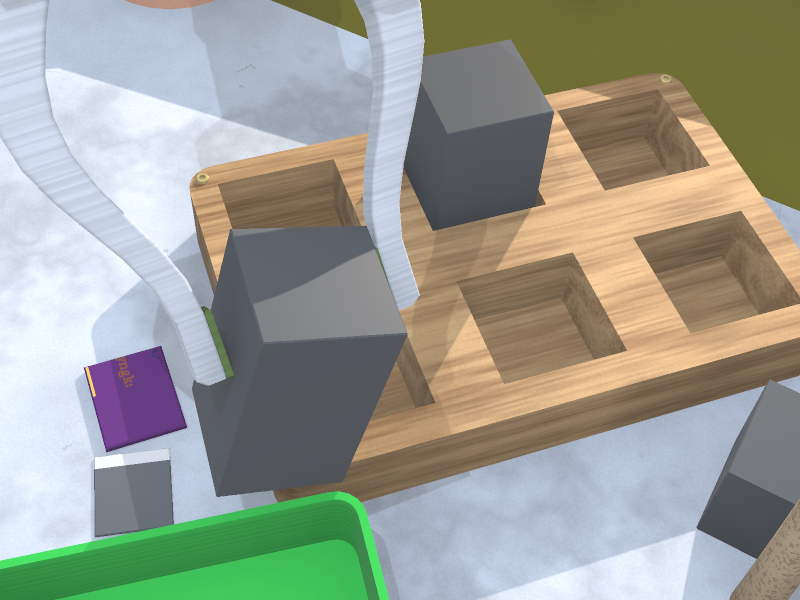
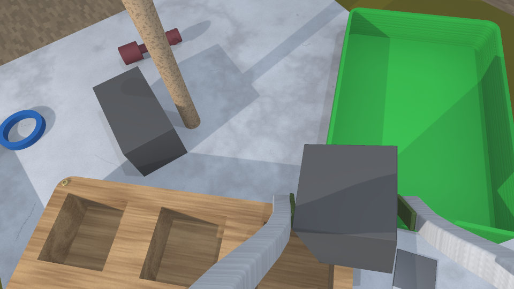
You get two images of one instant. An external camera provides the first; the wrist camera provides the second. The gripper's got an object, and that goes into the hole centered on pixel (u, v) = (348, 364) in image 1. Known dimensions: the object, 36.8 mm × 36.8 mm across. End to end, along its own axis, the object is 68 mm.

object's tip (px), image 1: [266, 435]
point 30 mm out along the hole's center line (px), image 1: [349, 307]
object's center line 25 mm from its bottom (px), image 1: [283, 384]
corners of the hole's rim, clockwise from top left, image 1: [265, 328], [391, 297], [435, 402], [301, 439]
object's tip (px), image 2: [356, 233]
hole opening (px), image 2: [295, 264]
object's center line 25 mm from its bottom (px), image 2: [353, 220]
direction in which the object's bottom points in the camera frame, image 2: [0.32, 0.49, 0.81]
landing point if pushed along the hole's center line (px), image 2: [354, 236]
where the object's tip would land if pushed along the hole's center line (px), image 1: [267, 446]

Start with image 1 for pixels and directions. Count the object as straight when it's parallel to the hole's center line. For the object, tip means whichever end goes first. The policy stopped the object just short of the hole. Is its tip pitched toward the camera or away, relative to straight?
Its tip is pitched toward the camera.

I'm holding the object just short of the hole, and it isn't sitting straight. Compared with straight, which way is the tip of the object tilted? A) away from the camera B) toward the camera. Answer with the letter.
B

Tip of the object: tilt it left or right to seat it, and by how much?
Right by 14°

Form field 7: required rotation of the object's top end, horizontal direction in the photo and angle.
Left, 14°

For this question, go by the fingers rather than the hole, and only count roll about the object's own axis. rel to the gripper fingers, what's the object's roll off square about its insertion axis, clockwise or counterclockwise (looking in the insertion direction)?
clockwise

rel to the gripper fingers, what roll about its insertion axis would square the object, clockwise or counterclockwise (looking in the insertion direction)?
counterclockwise

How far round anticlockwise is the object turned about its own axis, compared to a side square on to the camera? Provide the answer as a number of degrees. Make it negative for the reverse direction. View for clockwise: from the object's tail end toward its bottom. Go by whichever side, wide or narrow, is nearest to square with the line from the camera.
28

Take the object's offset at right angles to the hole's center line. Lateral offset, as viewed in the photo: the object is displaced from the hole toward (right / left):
Left

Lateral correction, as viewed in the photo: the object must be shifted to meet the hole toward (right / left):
Right

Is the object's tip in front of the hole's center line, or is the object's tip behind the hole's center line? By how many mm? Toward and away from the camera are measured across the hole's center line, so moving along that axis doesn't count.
27.3 mm in front

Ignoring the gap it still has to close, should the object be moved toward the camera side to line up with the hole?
No

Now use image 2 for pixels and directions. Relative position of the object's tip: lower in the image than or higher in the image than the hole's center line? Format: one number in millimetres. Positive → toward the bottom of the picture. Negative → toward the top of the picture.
-14.9
